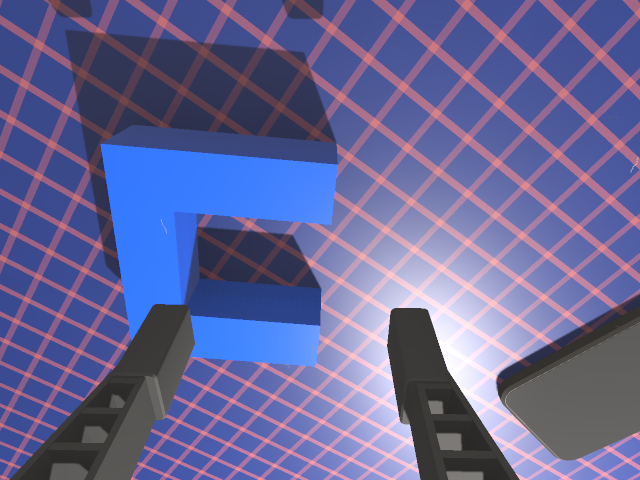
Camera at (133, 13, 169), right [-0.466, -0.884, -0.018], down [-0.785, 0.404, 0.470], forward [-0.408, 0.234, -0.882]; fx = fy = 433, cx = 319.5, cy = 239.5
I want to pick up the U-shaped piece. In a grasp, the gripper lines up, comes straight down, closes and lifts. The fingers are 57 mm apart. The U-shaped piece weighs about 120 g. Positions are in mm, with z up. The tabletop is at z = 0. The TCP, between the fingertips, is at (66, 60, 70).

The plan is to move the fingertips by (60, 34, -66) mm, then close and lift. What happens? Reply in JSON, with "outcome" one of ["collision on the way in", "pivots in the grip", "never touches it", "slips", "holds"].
{"outcome": "collision on the way in"}

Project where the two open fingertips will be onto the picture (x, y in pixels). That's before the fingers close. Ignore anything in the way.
(77, 140) and (223, 141)

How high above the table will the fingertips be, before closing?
4 mm

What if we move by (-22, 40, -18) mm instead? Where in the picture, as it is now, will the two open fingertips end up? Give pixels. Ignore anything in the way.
(153, 373) and (307, 376)

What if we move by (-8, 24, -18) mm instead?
(166, 332) and (329, 335)
